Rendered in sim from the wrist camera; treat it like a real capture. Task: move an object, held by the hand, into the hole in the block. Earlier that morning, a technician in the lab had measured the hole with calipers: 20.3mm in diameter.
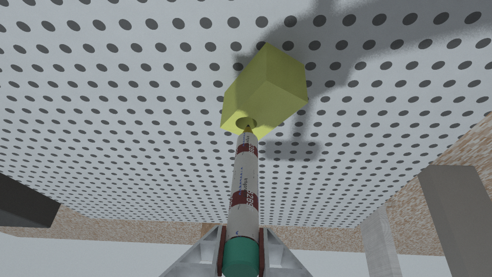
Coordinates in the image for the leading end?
(248, 125)

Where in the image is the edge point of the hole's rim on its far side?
(245, 130)

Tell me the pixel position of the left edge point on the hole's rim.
(235, 123)

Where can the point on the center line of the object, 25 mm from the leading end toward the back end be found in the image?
(247, 139)

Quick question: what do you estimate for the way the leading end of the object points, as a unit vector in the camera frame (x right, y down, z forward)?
[0.03, -0.54, 0.84]

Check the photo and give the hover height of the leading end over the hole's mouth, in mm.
1

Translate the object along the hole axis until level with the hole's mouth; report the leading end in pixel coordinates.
(248, 125)

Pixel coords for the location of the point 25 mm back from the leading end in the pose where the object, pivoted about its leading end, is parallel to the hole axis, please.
(246, 148)

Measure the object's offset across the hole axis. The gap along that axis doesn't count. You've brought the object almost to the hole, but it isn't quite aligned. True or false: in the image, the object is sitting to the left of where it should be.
False

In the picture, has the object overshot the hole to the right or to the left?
It has overshot to the right.

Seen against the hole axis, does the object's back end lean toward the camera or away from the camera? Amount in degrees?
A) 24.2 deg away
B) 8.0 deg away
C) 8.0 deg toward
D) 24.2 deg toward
D

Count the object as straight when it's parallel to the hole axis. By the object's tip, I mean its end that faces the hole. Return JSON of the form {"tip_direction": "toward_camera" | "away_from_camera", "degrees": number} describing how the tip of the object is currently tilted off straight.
{"tip_direction": "away_from_camera", "degrees": 24.2}

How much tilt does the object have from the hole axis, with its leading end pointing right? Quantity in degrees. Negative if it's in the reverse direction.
0.0
